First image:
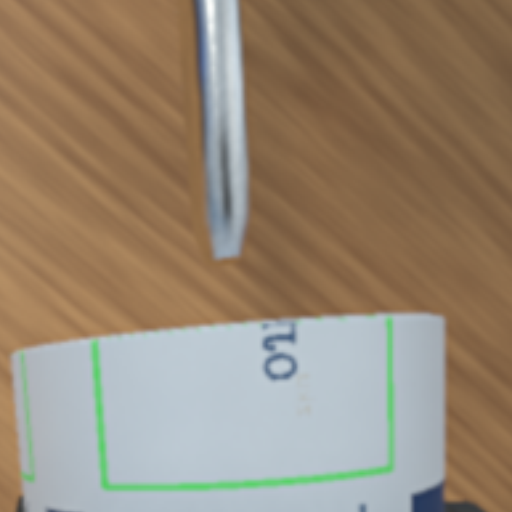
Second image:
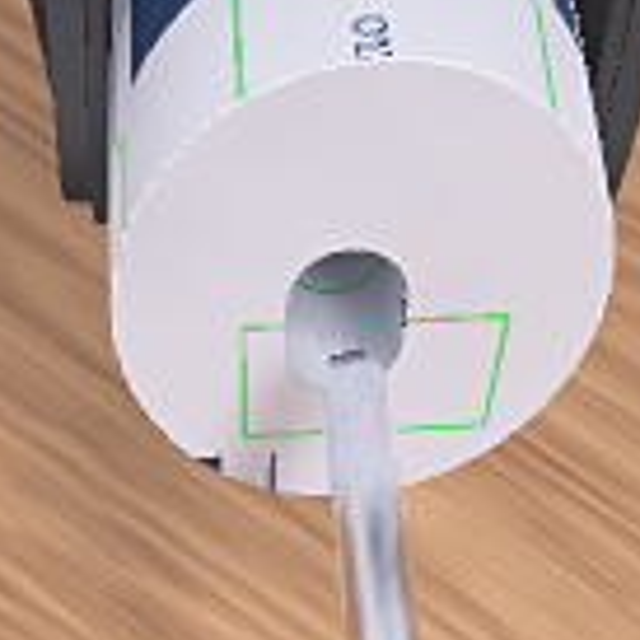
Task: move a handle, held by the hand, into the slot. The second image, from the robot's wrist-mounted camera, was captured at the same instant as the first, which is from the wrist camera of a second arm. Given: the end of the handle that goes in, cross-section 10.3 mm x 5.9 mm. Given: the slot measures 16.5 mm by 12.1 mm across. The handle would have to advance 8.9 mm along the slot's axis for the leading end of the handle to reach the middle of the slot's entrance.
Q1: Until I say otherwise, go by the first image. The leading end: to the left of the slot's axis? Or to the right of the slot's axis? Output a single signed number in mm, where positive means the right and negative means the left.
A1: 0.4

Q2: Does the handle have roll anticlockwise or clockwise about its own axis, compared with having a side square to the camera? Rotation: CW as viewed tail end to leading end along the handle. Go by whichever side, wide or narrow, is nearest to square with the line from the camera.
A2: anticlockwise

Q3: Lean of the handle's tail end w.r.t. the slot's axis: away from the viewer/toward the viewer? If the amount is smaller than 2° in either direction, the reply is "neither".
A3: neither

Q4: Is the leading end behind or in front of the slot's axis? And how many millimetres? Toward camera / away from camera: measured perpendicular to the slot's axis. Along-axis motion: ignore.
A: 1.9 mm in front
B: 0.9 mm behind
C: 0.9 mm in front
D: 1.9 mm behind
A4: A

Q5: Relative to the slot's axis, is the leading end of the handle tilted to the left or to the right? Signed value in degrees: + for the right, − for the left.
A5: 1

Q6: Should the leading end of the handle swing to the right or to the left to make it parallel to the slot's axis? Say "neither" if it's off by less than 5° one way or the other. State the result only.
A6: neither
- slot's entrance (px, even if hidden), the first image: (224, 339)
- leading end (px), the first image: (224, 261)
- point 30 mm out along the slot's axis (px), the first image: (211, 75)
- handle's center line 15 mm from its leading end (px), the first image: (215, 126)
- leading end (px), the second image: (352, 376)
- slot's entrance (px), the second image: (345, 324)
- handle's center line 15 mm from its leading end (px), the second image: (366, 501)
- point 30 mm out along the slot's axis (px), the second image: (365, 571)
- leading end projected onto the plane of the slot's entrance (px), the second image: (347, 307)
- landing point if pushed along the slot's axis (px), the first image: (227, 338)

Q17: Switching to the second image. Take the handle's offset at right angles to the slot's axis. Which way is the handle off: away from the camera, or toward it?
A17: toward

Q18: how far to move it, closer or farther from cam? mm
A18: farther, 2.0 mm
